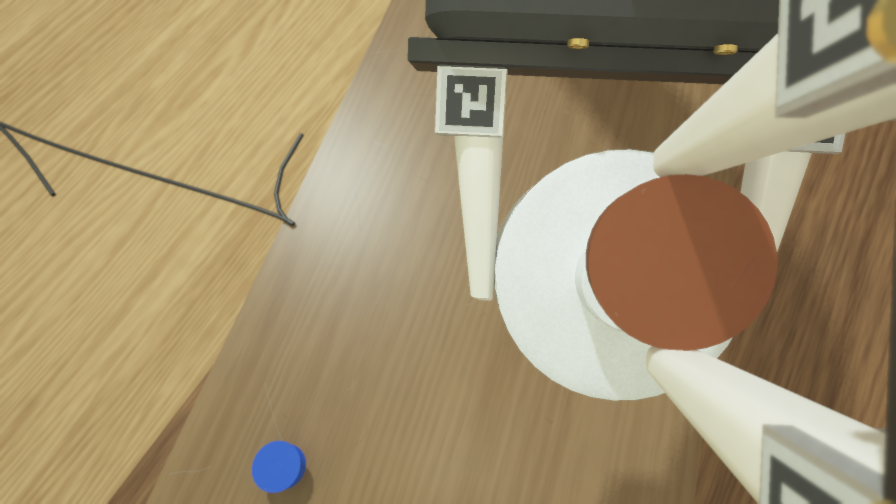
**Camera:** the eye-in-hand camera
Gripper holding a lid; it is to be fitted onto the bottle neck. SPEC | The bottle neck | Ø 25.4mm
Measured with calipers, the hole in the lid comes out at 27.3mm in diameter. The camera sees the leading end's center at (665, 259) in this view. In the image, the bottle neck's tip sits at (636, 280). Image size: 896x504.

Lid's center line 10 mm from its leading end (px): (675, 262)
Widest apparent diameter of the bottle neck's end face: 105 px
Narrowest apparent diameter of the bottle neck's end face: 102 px
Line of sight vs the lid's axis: 11°
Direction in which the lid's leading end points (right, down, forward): [0.20, -0.04, 0.98]
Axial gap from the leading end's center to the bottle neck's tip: 15.2 mm
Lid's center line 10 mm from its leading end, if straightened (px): (684, 262)
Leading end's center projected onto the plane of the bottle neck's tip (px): (641, 256)
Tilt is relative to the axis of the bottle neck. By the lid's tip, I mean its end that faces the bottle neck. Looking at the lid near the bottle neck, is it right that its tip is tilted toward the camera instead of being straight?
No
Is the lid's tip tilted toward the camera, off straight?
No.
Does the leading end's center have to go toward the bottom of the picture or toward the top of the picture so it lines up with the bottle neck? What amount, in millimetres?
6.0 mm down
